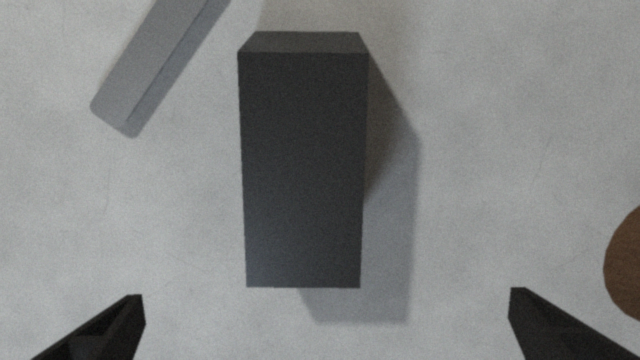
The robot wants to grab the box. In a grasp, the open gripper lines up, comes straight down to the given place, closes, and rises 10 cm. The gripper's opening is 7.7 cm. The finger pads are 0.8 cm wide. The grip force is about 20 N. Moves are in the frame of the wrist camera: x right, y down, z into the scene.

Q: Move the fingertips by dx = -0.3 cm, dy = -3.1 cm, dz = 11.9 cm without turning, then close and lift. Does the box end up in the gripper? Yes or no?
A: Yes
